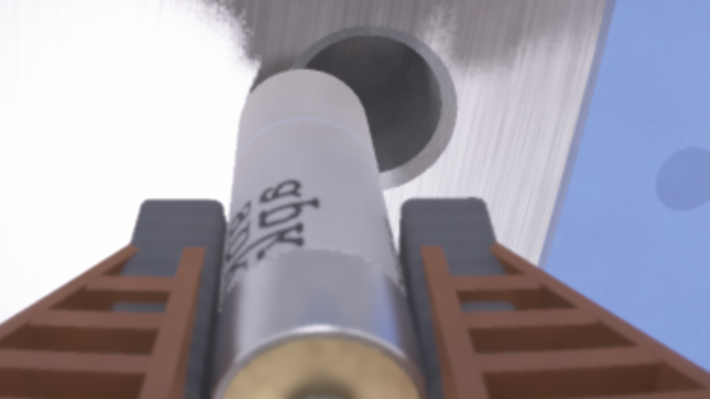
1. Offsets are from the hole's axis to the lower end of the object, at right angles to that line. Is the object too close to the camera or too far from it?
Too far
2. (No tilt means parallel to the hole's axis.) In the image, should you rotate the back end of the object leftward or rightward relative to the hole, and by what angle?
Leftward, 2°
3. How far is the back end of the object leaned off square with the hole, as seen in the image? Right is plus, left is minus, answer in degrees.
2°
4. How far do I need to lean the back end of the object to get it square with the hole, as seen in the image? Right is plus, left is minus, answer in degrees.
-2°
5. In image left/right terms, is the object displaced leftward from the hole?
Yes
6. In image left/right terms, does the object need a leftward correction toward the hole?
No
